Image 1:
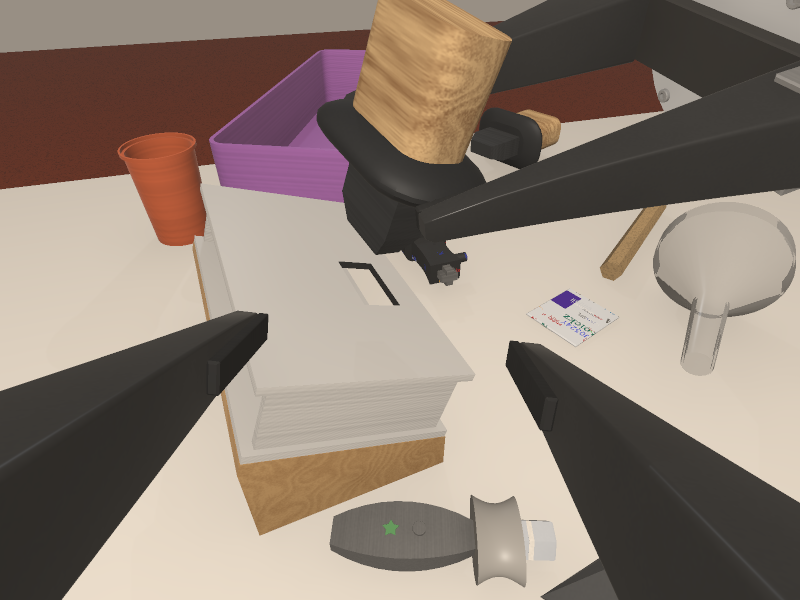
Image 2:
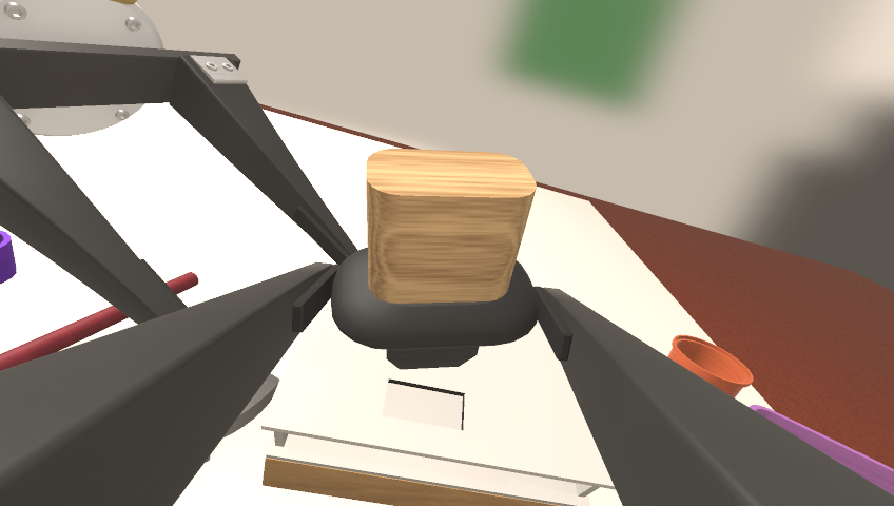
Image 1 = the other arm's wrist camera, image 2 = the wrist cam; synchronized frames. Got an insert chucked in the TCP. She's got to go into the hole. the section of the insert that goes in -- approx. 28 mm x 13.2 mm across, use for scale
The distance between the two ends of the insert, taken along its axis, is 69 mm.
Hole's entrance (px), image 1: [368, 282]
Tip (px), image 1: [372, 235]
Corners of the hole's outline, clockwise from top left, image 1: [337, 261], [370, 263], [400, 305], [364, 304]
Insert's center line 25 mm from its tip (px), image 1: [394, 168]
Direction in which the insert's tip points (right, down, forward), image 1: [-0.30, 0.73, 0.61]
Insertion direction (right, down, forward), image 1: [-0.30, 0.82, 0.48]
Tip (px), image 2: [428, 356]
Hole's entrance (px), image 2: [425, 403]
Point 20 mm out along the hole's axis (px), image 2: [437, 376]
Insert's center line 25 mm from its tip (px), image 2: [434, 304]
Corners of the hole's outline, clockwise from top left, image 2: [388, 378], [464, 393], [463, 430], [381, 415]
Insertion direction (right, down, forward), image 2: [-0.24, 0.70, 0.67]
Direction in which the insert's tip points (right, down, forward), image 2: [-0.11, 0.77, 0.63]
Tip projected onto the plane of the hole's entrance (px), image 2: [416, 386]
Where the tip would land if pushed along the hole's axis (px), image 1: [356, 287]
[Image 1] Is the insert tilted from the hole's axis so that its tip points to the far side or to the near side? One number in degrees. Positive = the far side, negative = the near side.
9
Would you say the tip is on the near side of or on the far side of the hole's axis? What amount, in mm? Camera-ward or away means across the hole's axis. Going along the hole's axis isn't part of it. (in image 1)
6.4 mm to the near side
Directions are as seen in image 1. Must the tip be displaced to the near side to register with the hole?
No
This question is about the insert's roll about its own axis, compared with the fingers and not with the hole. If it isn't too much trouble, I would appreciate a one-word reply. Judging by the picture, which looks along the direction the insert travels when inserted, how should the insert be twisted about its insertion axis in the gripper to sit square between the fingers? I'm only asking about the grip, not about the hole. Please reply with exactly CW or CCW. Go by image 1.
CW
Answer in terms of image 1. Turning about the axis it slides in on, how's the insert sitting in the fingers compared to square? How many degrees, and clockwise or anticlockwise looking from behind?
11 degrees anticlockwise
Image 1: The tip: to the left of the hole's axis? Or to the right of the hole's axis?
Left
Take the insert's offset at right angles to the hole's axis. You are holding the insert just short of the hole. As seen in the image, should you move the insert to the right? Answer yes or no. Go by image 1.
Yes
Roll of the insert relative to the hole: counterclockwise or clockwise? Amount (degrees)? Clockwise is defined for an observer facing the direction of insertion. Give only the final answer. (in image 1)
11 deg counterclockwise
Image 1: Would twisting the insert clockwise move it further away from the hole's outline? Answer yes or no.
No
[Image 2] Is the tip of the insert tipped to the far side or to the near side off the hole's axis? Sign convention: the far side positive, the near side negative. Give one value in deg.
-2
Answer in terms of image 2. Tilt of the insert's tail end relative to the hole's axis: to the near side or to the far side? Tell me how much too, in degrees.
2 deg to the far side
